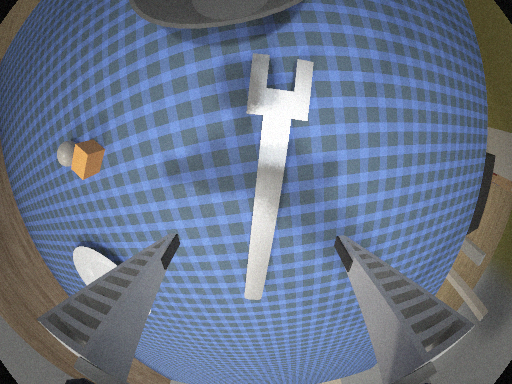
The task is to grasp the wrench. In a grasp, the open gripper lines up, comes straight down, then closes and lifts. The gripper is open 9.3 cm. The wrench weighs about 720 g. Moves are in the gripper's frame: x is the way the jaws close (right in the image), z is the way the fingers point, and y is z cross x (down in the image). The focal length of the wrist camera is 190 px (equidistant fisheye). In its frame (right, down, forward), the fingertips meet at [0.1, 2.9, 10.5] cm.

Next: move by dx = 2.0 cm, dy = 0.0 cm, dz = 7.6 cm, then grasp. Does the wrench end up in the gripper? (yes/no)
yes

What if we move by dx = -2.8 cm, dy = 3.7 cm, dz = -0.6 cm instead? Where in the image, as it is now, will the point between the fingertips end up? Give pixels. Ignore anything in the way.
[214, 290]

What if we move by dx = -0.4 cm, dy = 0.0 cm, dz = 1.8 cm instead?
[251, 226]

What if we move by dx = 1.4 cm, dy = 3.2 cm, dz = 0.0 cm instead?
[277, 280]

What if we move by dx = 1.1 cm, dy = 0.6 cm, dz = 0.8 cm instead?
[275, 242]
